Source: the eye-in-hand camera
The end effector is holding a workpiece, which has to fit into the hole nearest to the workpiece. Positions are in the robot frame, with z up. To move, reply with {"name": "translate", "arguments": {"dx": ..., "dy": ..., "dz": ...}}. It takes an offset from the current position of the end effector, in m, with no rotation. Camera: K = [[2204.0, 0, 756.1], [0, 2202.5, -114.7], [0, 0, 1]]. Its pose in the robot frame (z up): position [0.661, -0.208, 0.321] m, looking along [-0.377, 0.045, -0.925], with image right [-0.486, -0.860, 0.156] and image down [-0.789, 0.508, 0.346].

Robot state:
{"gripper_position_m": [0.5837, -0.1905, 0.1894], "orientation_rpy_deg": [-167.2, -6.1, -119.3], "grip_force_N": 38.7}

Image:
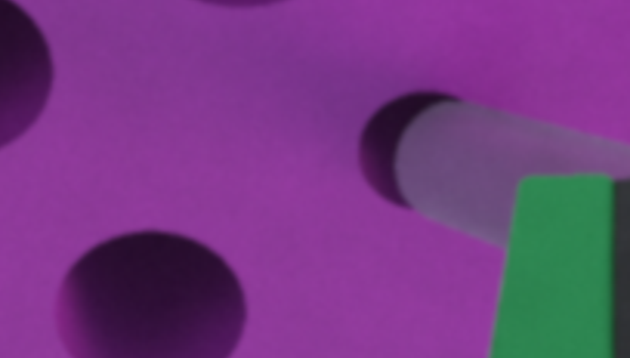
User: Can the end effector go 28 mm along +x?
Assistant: {"name": "translate", "arguments": {"dx": 0.0280, "dy": 0.0000, "dz": 0.0000}}
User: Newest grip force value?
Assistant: 38.7 N
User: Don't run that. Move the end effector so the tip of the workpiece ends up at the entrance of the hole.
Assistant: {"name": "translate", "arguments": {"dx": 0.0012, "dy": 0.0022, "dz": -0.0026}}
